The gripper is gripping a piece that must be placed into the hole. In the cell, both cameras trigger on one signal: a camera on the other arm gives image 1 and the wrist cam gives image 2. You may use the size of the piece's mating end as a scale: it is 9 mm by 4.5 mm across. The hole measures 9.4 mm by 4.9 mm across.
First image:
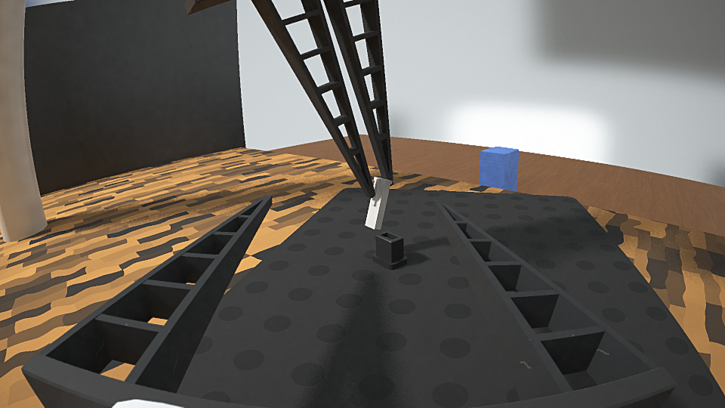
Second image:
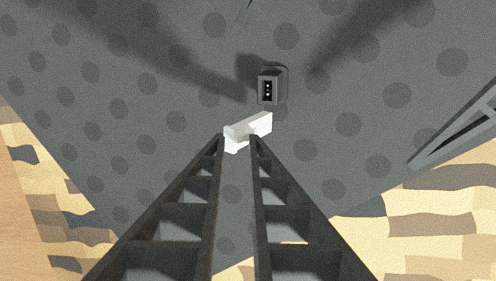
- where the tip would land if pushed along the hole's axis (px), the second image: [268, 120]
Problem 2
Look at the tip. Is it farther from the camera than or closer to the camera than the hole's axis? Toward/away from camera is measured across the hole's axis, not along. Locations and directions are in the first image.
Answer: farther
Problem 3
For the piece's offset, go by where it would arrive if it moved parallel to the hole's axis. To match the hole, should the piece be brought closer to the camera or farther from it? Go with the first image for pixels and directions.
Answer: Closer
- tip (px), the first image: [372, 227]
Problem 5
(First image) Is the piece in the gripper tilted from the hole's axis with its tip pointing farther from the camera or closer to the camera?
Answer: closer
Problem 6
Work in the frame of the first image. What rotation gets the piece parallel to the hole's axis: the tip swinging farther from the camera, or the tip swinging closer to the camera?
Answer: farther
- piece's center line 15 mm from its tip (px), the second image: [248, 130]
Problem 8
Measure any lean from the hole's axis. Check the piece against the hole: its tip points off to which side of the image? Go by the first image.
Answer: Left
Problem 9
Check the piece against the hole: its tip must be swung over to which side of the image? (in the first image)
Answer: Right
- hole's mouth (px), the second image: [266, 90]
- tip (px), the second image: [267, 120]
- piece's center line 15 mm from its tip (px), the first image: [378, 202]
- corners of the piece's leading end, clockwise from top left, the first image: [364, 225], [371, 226], [380, 230], [374, 229]
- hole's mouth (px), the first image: [389, 236]
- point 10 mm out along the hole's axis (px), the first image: [389, 218]
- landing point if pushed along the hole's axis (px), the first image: [372, 229]
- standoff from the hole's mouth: 0.9 mm
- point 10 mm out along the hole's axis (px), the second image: [261, 96]
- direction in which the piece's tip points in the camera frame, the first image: [-0.21, 0.97, 0.10]
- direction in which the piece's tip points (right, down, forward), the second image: [0.58, -0.31, 0.75]
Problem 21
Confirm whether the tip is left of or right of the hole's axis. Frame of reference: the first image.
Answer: left
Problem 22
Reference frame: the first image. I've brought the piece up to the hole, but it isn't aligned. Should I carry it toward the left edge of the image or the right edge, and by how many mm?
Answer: The right edge, 9.2 mm
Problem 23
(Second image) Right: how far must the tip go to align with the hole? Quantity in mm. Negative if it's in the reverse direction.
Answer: -0.8
